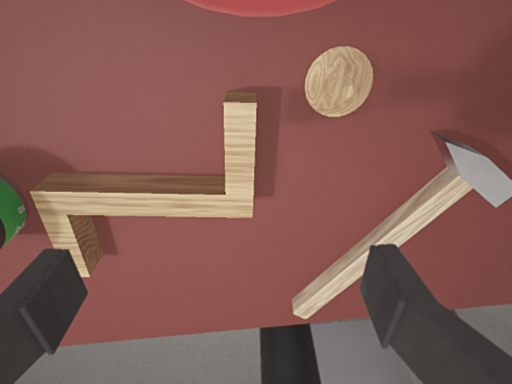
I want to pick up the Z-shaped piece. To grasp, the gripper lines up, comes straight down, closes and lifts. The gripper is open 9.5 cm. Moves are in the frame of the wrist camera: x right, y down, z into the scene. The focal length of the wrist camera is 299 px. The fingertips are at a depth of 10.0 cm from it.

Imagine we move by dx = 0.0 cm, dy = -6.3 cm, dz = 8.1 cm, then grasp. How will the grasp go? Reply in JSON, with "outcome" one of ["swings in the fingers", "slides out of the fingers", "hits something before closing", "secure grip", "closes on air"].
{"outcome": "closes on air"}

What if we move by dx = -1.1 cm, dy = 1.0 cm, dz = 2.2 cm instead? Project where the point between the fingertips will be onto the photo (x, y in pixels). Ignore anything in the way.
[202, 280]
